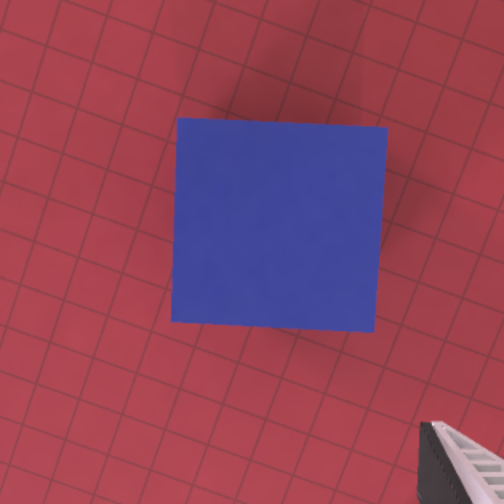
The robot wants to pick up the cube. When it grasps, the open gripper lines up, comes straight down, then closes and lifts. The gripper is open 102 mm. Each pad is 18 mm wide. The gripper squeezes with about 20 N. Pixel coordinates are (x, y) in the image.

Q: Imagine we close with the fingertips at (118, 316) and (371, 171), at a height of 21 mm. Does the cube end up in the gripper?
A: No.
